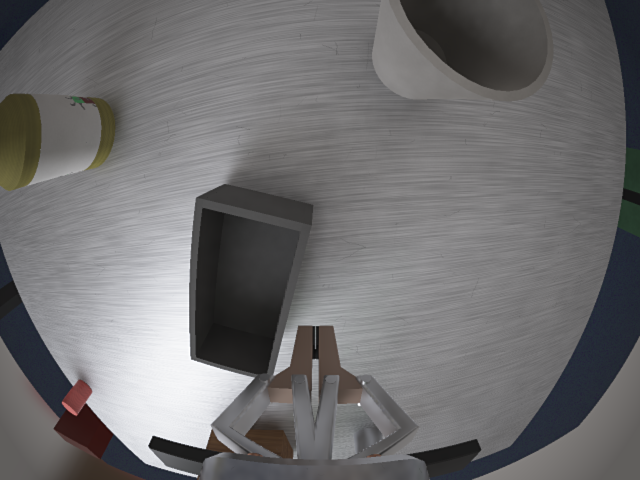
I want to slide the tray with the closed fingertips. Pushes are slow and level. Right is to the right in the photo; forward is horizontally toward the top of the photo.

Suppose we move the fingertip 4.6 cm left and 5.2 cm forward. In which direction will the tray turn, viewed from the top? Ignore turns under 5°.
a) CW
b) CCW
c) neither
b

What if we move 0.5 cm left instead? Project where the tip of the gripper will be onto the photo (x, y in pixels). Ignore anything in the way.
(306, 333)

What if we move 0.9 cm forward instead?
(315, 320)

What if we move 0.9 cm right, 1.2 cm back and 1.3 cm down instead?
(330, 333)

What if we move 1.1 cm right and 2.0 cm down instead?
(333, 313)
